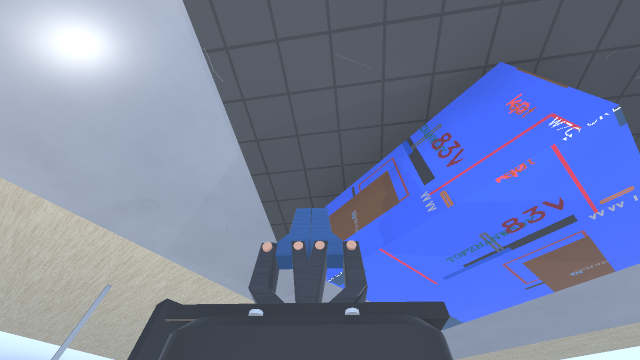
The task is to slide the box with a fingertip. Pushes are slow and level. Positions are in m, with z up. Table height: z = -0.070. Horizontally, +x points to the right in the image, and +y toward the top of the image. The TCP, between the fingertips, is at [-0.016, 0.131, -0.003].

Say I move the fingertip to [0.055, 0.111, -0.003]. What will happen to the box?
It slides along with almost no turn.
